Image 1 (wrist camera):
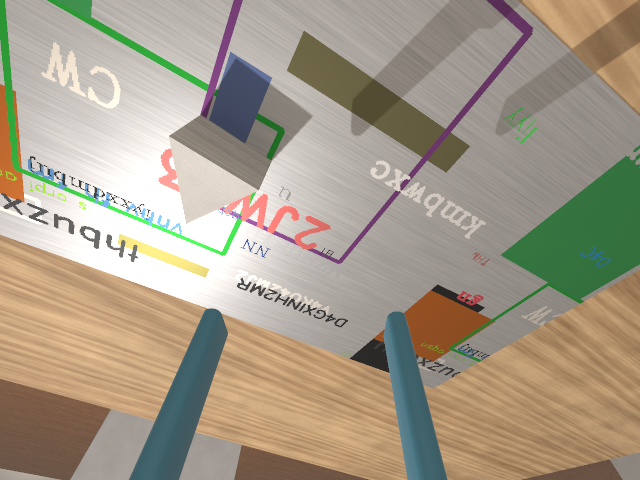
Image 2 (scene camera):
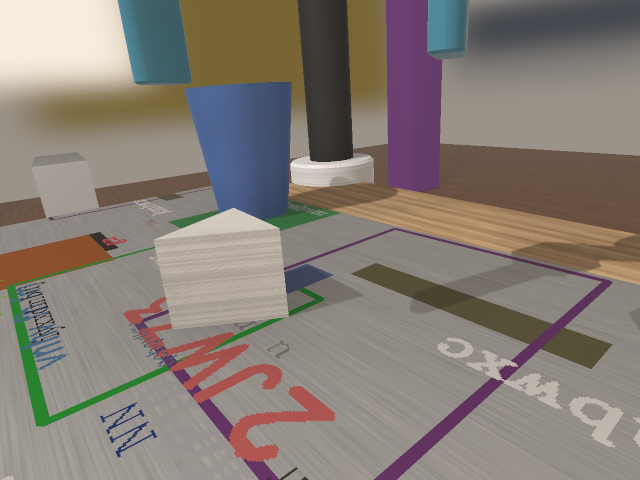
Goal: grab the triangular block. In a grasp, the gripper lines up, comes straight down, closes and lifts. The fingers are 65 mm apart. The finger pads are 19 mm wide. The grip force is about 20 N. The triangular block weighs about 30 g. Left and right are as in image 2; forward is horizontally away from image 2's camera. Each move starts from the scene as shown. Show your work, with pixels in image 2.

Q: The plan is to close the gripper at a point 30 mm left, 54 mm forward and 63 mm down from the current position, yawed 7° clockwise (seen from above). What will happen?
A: Open fingertips: (181, 241) and (307, 257)
Their height above the table: 26 mm
Way in: clear.
The fingers overlap it by 12 mm from their tips.
Width at the pads: 38 mm
Once gripped, the pads press on it head-on.
Weight: about 30 g
Center of mass: (230, 267), 6 mm horizontally from the middle of where it's gripped
The pads can hold that.
Answer: It's held firmly, and lifts cleanly.

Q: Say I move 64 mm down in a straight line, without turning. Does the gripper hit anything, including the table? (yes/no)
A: Path of the gripper's tip: (288, 71) to (309, 312)
Height above the table: 88 mm to 24 mm
Nothing is in the way.
Answer: no
